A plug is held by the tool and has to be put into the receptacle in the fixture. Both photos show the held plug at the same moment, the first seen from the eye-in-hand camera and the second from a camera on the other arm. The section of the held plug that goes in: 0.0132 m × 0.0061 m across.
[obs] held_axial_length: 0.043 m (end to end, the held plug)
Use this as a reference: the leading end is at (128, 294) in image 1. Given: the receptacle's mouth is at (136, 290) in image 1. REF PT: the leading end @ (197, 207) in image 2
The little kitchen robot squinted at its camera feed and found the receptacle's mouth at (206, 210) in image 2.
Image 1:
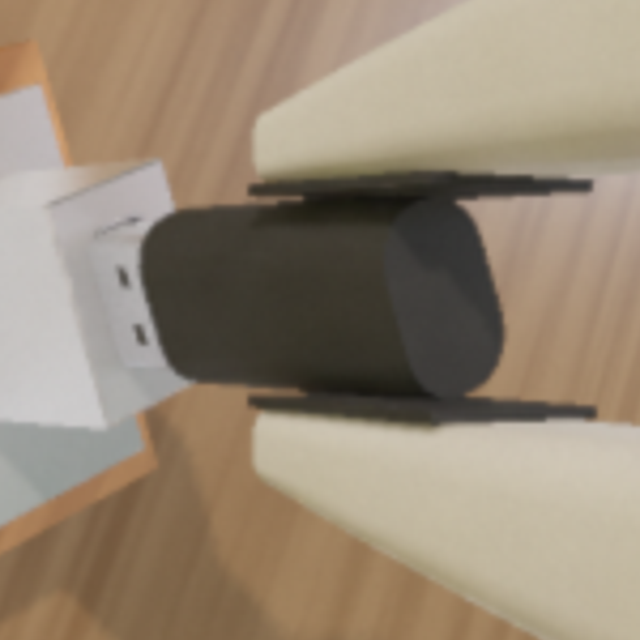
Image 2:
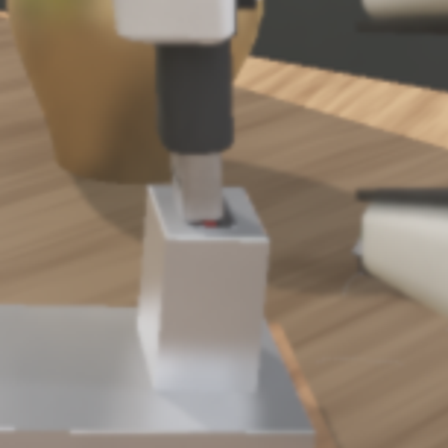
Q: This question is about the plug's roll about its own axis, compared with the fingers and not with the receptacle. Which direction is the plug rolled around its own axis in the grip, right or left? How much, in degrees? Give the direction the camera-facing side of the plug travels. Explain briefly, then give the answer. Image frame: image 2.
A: Across its leading end, its midline runs from (177, 208) to (217, 205)
Square in the fingers, that would run from (177, 206) to (216, 208)
So it's rolled about 20° right
Answer: right, 20°

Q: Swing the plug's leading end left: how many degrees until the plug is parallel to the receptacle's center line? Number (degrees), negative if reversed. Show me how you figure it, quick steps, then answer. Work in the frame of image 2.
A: Leading end at (197, 207)
20 mm back along its center line: (193, 80)
If it were straight, that would be at (207, 81)
The difference has a component of 13.7 px left
At about 6.66 px/mm, that's 13.7 / 6.66 = 2.1 mm
Its rear end leans asin(2.1 / 20) = 6° that way, so its leading end points right
Answer: 6

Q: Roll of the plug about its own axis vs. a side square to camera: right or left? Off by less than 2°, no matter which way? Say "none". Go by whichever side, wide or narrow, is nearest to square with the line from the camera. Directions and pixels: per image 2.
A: right
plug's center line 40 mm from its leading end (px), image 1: (414, 297)
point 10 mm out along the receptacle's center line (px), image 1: (205, 289)
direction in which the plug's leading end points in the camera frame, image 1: [-0.51, 0.06, 0.86]
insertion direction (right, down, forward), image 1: [-0.60, 0.06, 0.80]
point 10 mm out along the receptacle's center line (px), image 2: (211, 148)
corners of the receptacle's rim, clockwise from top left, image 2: (179, 194), (221, 196), (235, 227), (191, 226)
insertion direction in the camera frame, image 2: [-0.07, 0.97, 0.22]
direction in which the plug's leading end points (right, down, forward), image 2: [0.03, 0.98, 0.21]
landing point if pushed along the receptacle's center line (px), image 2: (197, 210)
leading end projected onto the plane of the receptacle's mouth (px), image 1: (124, 294)

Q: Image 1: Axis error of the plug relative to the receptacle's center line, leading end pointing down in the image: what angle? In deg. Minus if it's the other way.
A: -1
